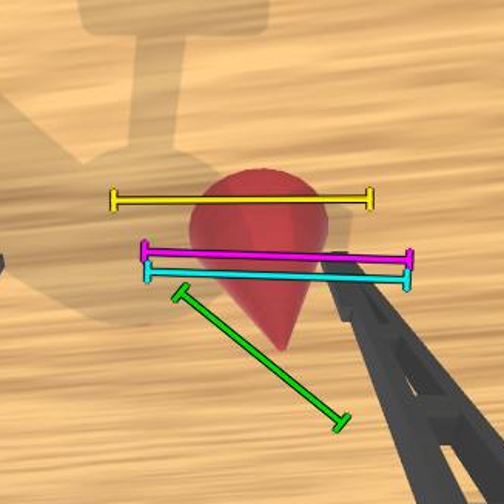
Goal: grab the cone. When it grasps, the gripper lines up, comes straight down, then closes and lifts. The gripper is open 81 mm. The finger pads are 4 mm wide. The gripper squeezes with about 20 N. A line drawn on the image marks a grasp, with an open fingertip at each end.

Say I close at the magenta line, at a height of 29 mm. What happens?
It slips out as the fingers close.
